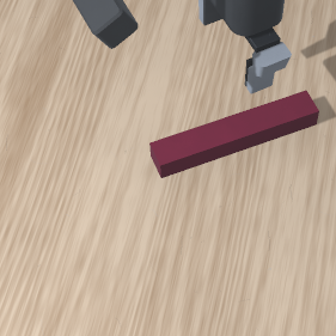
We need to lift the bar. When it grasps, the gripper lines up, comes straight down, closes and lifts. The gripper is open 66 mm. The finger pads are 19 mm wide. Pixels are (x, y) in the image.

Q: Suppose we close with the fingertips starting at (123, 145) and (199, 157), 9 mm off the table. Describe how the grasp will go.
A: A finger hits the bar on the way in.
